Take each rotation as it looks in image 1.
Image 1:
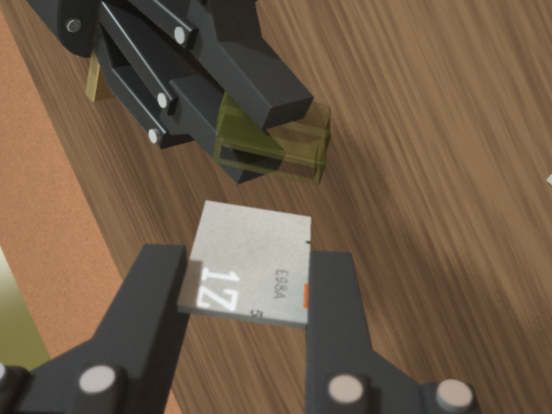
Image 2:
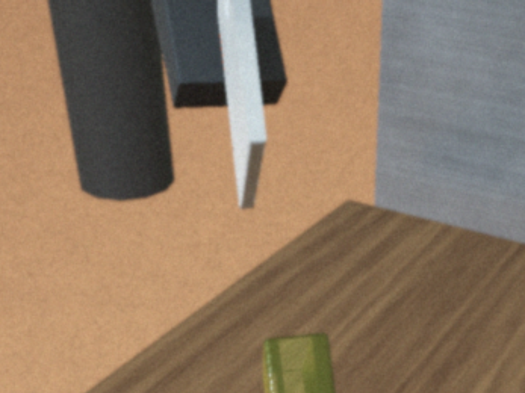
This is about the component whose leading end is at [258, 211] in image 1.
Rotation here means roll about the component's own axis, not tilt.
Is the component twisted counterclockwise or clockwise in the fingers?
clockwise
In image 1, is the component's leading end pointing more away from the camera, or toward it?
away
